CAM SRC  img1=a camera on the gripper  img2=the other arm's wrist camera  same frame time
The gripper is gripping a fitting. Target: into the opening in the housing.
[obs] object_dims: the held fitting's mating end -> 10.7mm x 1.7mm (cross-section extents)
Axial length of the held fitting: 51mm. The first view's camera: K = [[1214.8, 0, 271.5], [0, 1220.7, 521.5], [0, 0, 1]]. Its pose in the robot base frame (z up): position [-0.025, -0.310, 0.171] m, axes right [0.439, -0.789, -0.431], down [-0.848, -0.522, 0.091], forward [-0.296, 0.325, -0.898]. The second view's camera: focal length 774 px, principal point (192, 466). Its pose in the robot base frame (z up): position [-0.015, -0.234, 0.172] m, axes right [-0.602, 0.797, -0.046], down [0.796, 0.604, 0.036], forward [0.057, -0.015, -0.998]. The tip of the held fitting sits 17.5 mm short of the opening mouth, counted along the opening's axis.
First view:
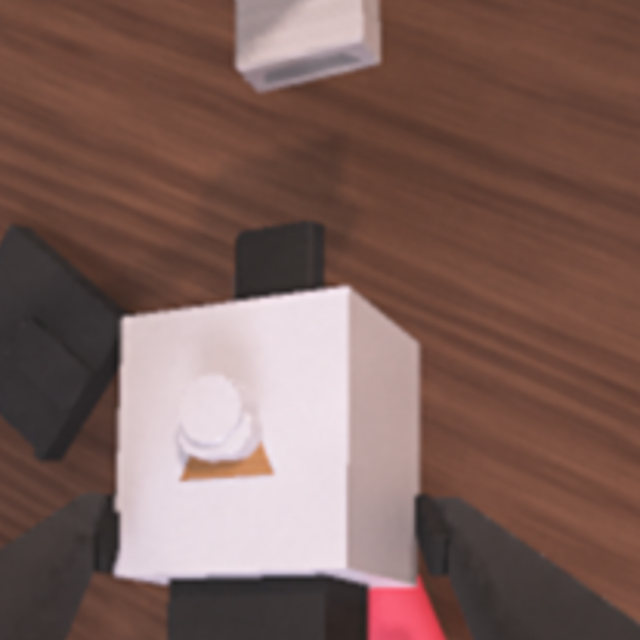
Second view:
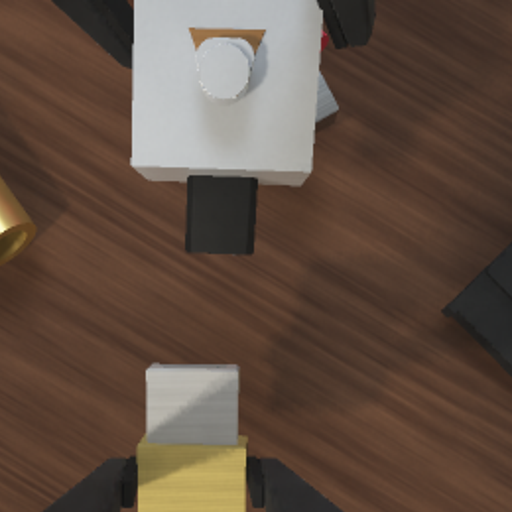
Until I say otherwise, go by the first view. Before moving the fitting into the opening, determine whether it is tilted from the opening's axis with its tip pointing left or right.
right

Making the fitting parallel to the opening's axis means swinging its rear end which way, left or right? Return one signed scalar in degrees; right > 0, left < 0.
2

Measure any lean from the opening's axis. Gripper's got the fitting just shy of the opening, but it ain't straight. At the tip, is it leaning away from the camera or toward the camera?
Toward

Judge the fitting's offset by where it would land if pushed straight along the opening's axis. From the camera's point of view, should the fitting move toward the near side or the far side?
Toward the near side.

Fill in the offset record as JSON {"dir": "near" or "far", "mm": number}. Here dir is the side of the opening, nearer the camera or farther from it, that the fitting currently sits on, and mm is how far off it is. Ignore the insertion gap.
{"dir": "far", "mm": 1.6}

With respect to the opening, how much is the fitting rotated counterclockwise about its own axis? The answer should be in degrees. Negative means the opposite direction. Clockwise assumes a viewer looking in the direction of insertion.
2
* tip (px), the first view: (276, 228)
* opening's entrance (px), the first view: (308, 68)
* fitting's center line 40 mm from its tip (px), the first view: (269, 604)
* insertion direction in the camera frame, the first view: [-0.01, -0.99, 0.17]
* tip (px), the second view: (219, 253)
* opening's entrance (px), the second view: (193, 366)
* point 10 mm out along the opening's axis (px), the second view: (193, 303)
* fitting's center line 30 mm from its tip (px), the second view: (229, 38)
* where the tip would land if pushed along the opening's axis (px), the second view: (218, 366)
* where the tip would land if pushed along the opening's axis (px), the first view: (274, 76)

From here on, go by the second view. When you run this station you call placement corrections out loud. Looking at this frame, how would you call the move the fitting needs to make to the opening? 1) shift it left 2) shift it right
1

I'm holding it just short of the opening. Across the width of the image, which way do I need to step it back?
To the left.
